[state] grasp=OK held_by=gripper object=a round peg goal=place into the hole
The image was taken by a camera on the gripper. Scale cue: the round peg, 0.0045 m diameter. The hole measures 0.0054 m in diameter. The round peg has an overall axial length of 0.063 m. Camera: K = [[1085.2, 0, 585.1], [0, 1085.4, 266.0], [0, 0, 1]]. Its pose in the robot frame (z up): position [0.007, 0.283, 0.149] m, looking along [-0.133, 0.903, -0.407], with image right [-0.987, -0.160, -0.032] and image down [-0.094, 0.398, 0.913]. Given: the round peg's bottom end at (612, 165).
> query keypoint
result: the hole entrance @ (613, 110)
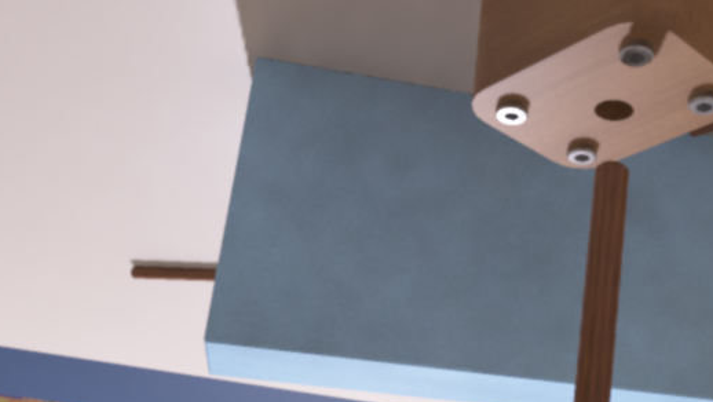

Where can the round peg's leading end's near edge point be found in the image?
(612, 160)

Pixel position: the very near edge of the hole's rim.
(614, 99)

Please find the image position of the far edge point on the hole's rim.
(613, 121)

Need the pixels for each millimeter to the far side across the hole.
4.0

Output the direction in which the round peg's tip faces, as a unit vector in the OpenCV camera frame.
[0.09, -0.94, 0.32]

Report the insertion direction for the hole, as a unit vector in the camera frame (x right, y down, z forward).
[0.03, -0.91, 0.41]

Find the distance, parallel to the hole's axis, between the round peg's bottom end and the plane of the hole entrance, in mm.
8.9 mm

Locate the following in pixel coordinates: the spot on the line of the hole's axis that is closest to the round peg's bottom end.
(612, 168)

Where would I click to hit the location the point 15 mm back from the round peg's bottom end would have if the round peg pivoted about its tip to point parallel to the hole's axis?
(610, 270)

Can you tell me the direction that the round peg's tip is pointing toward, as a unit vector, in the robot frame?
[-0.04, -0.10, -0.99]

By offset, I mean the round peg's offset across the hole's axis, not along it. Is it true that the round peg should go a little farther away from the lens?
Yes

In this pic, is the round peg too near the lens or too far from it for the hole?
Too near

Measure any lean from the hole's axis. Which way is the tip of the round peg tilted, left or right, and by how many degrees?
Right, 3.3 degrees

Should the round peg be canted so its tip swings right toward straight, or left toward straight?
Left

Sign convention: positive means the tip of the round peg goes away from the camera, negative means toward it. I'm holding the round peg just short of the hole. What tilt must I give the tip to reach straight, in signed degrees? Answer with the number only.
5.0

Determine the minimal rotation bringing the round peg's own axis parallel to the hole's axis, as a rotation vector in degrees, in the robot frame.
[5, -2, 0]
